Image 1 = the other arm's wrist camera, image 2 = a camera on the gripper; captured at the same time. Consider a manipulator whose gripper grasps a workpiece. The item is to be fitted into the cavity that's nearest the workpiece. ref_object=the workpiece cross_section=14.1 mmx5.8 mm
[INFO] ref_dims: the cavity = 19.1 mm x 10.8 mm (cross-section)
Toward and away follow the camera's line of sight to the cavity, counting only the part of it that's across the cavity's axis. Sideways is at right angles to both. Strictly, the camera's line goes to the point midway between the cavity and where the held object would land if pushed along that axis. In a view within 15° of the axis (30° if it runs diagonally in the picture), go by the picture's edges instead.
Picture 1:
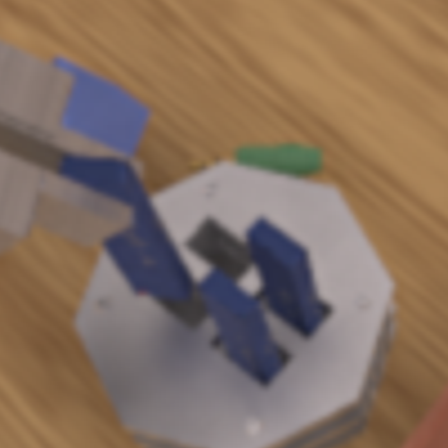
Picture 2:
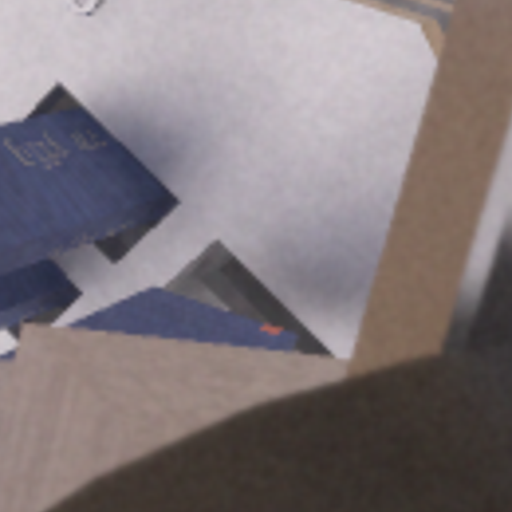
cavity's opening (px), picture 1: (180, 295)
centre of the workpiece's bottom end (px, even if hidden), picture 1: (165, 287)
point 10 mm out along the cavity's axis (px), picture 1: (173, 279)
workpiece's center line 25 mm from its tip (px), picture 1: (139, 245)
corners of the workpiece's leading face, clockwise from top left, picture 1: (142, 275), (193, 281), (188, 299), (138, 294)
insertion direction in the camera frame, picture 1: [0.02, 0.30, 0.95]
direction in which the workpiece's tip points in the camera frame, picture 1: [0.05, 0.29, 0.95]
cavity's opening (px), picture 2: (247, 337)
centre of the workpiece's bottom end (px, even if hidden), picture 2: (217, 335)
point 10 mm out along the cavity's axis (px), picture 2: (210, 357)
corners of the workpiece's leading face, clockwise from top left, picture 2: (157, 290), (293, 336), (280, 382), (146, 334)
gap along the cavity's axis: 12 mm
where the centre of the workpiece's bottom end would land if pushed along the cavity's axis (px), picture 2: (263, 311)
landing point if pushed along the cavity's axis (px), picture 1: (175, 306)
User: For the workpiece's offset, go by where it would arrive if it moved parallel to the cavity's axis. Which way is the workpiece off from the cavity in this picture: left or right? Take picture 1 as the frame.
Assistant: left
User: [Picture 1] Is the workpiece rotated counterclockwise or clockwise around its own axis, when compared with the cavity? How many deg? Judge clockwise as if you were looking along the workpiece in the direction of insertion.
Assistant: 30.4° counterclockwise
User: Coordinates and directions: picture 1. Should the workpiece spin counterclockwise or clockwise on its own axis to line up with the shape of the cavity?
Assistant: clockwise
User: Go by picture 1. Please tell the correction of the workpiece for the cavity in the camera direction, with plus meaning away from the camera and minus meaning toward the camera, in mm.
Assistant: +2 mm
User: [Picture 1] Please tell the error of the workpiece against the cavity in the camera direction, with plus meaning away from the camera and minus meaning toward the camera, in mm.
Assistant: -2 mm
